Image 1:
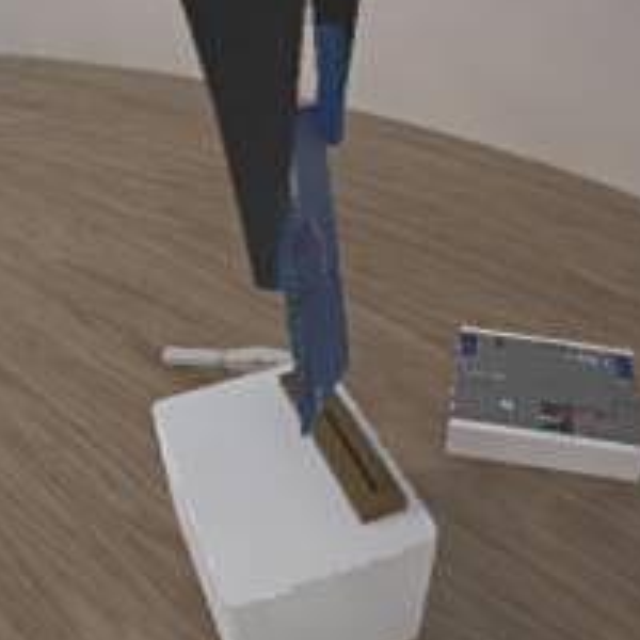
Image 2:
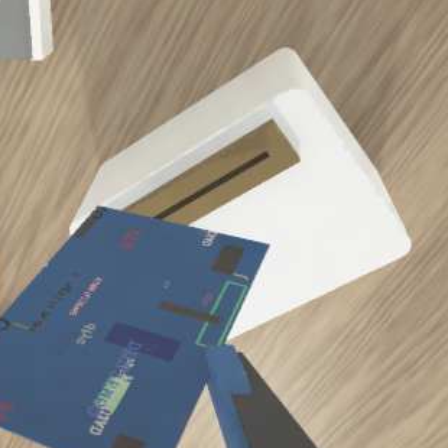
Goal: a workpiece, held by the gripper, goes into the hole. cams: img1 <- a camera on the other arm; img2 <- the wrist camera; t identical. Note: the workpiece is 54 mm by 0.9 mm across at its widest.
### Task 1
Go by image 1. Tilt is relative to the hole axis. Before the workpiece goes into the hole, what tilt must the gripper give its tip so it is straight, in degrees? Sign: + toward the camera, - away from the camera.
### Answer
-17°
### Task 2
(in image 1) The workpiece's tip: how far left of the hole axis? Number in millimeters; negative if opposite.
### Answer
3
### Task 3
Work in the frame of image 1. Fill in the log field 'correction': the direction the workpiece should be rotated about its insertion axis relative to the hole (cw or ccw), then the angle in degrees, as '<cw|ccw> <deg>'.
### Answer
ccw 37
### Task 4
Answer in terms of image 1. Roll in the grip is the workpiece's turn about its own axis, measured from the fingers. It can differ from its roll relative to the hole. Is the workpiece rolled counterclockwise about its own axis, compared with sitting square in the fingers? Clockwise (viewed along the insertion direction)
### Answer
Yes
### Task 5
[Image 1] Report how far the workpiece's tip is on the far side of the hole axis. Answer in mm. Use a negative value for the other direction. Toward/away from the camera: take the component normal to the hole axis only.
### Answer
3
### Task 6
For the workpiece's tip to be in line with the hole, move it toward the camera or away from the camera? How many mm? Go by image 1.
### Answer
Toward, 3 mm
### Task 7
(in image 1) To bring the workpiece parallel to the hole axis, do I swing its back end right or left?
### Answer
Right
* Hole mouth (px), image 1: (338, 430)
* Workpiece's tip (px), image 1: (328, 397)
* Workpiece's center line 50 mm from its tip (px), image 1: (310, 234)
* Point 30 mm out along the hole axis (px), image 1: (338, 353)
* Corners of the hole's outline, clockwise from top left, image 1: (302, 379), (308, 378), (379, 490), (373, 492)
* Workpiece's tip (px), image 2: (179, 224)
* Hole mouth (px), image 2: (190, 199)
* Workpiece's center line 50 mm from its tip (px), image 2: (107, 330)
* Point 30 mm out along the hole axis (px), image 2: (182, 243)
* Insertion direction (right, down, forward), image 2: [0.24, -0.35, 0.91]
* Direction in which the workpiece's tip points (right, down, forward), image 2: [0.48, -0.45, 0.75]
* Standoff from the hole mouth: 11 mm
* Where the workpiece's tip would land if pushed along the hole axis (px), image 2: (181, 209)
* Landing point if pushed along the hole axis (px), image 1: (328, 423)
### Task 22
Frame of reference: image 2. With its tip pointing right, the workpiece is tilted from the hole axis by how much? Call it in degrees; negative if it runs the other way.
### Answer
14
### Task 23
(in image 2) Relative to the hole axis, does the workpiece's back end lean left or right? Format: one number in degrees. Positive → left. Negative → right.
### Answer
14
